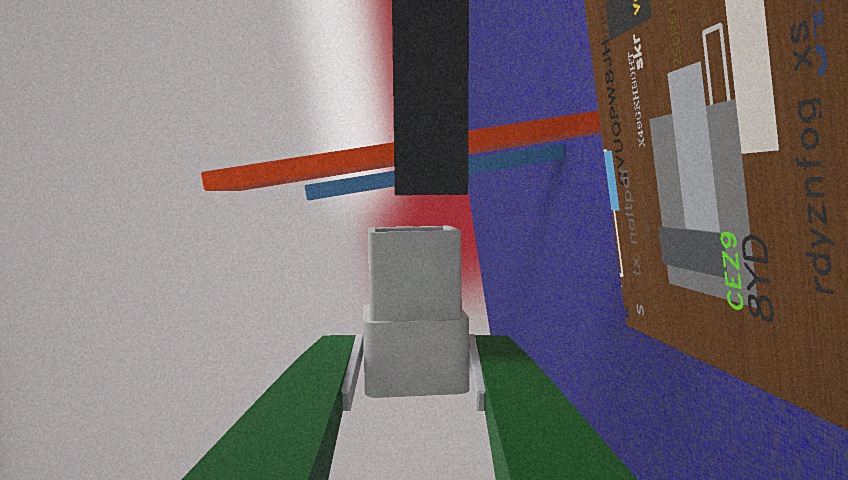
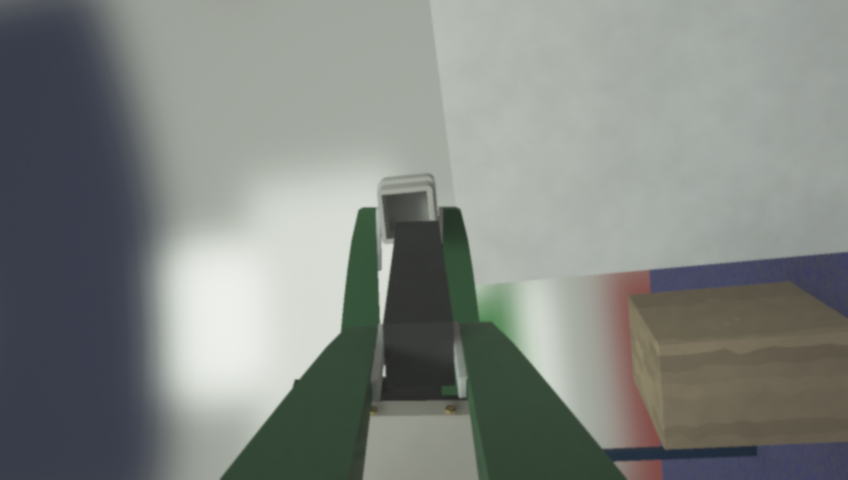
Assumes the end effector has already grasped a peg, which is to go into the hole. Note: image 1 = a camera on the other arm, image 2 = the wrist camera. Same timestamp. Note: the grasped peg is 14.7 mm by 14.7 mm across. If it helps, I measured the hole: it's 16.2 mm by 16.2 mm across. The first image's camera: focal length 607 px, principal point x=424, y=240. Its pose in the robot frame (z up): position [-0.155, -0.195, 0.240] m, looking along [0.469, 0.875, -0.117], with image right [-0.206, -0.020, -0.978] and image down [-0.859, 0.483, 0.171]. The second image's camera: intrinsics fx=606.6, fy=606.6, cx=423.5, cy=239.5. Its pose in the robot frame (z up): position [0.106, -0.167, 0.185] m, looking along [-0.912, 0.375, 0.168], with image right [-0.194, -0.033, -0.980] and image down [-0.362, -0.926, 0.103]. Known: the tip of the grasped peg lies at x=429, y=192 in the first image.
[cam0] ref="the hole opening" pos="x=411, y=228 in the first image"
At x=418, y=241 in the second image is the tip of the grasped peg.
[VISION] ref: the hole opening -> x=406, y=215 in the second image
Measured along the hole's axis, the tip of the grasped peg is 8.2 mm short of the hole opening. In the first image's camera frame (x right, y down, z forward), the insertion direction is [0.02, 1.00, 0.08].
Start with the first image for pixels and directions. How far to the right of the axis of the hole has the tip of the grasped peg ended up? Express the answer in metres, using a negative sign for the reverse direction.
0.0041

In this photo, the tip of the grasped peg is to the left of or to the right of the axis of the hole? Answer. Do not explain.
Right

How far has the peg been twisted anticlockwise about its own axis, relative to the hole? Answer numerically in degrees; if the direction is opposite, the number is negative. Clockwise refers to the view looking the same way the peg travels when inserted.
-3.5

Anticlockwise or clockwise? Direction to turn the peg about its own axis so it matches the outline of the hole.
Anticlockwise

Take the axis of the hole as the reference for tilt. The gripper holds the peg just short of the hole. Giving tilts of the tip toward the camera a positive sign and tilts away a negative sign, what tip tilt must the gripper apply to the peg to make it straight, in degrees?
+4.3°

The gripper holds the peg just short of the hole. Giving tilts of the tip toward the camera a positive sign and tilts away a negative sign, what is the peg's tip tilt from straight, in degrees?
-4.3°

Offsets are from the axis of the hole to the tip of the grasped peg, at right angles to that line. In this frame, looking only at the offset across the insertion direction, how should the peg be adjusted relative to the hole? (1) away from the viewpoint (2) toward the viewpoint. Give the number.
1

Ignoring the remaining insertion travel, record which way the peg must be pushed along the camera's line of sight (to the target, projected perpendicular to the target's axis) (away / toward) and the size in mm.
Away, 8.0 mm

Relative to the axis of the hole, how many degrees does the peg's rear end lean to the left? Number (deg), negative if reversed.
-0.5
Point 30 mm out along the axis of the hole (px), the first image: x=409, y=94
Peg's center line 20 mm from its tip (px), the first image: x=429, y=95
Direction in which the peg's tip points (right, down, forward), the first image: [0.01, 0.99, 0.15]
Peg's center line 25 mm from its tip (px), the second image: x=418, y=263
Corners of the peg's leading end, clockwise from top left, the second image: x=396, y=221, x=438, y=220, x=439, y=260, x=398, y=262
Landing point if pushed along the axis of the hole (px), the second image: x=418, y=237
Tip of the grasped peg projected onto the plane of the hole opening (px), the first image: x=430, y=230

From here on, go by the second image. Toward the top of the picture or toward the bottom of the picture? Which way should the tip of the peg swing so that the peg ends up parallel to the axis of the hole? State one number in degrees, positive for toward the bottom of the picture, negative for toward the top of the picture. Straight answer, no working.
4.3

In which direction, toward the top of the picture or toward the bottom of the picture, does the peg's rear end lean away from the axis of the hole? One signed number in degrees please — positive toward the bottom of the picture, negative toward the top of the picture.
4.3

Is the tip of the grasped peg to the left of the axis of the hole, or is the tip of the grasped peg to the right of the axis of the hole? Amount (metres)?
0.0041 m right
